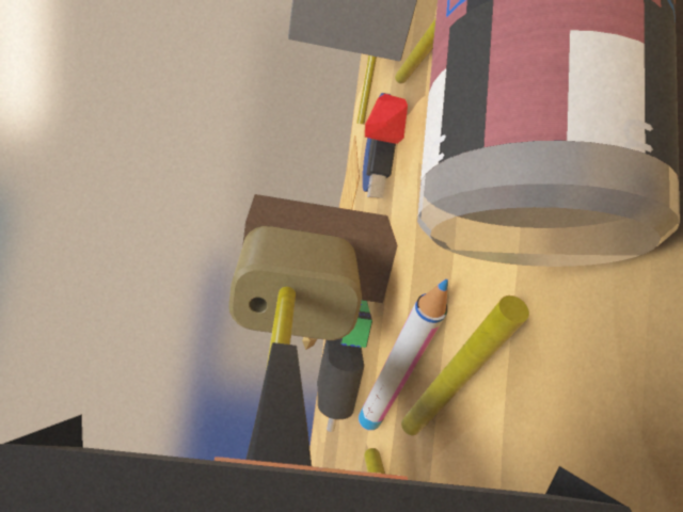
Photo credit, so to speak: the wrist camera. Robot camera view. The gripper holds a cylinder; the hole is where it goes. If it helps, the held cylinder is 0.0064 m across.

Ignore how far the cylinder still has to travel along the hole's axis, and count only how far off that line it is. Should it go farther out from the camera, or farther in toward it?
Farther out from the camera, 8 mm.

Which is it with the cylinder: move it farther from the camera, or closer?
Move it farther from the camera, 8 mm.

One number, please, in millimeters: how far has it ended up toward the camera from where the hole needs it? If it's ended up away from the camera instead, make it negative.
+8 mm

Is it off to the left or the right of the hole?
right

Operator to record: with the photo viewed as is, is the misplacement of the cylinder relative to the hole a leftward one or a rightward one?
Rightward

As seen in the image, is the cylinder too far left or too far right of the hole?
Too far right
